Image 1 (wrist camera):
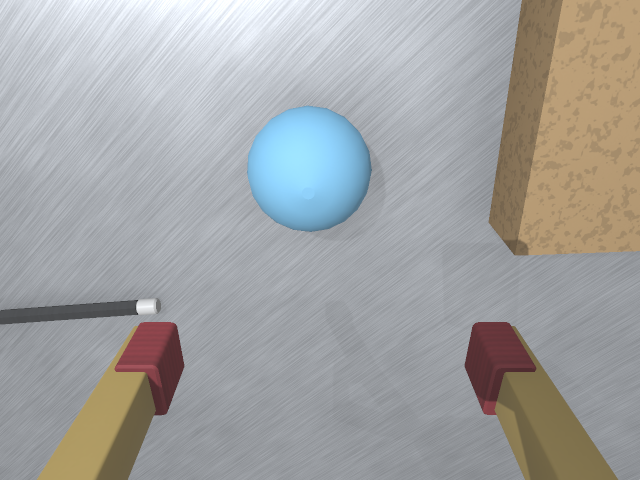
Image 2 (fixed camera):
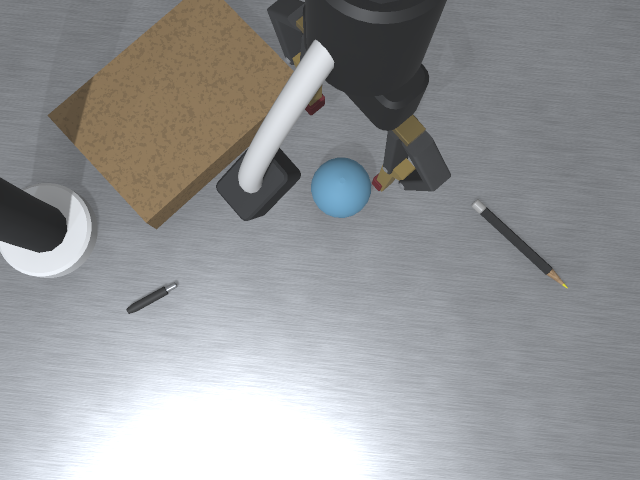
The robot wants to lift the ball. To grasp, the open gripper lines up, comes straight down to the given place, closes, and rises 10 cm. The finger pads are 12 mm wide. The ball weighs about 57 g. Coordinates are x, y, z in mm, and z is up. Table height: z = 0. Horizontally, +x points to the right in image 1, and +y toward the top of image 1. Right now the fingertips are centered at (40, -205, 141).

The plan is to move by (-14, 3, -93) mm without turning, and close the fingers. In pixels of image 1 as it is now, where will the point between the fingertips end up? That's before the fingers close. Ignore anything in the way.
(288, 191)

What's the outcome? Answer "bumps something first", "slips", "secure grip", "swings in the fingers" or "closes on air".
slips

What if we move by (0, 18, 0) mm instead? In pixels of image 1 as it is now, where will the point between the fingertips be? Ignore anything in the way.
(325, 281)

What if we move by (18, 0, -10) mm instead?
(392, 319)
